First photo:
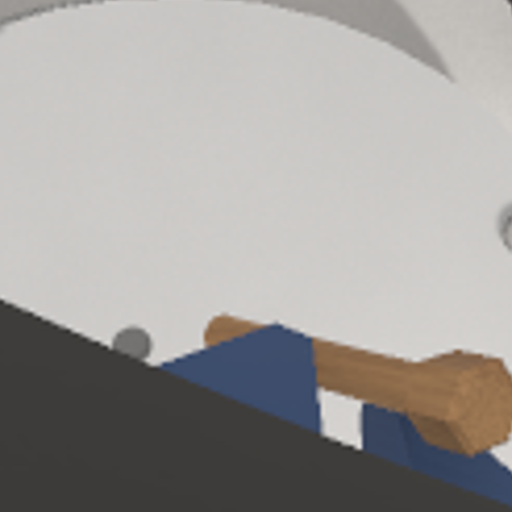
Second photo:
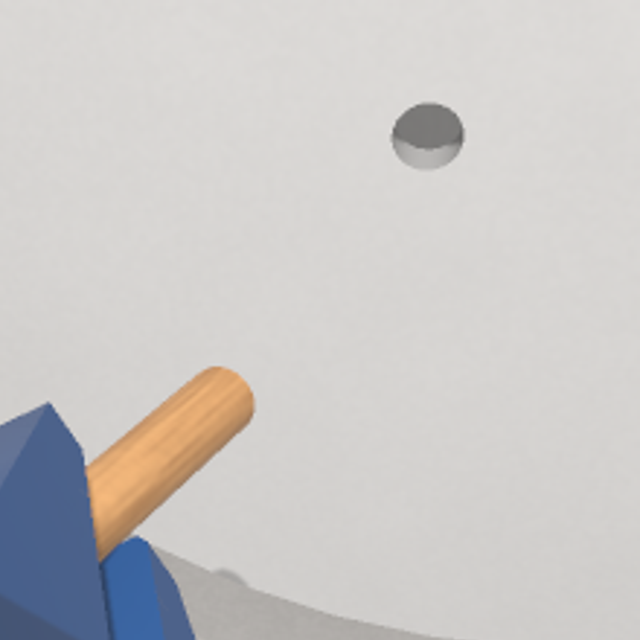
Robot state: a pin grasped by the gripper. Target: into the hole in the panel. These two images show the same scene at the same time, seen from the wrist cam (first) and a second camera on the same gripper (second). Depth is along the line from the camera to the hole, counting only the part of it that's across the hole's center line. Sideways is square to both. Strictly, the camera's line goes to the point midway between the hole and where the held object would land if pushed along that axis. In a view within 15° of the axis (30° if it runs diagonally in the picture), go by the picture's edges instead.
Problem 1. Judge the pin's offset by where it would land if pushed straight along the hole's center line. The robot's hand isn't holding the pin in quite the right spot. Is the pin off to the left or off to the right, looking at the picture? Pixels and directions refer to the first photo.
It's off to the right.
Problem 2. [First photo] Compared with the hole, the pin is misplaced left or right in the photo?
Right
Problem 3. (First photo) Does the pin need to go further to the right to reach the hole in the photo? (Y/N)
N
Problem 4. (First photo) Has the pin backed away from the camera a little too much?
No
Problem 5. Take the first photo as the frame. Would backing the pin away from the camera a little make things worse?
No
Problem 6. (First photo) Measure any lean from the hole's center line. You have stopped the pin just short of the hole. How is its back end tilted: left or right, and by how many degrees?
Right, 18°
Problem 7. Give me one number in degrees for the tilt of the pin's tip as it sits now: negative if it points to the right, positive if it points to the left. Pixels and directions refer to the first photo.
+18°
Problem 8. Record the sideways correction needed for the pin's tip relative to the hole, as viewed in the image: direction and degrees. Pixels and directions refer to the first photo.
Right, 18°
